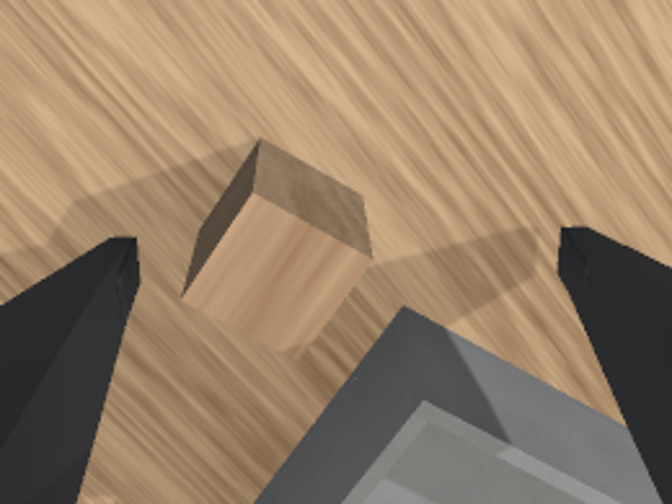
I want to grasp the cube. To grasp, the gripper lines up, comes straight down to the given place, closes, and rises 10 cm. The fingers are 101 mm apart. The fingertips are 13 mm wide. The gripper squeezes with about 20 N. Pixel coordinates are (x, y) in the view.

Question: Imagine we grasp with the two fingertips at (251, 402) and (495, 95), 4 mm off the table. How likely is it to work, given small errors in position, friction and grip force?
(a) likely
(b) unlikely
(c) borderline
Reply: c
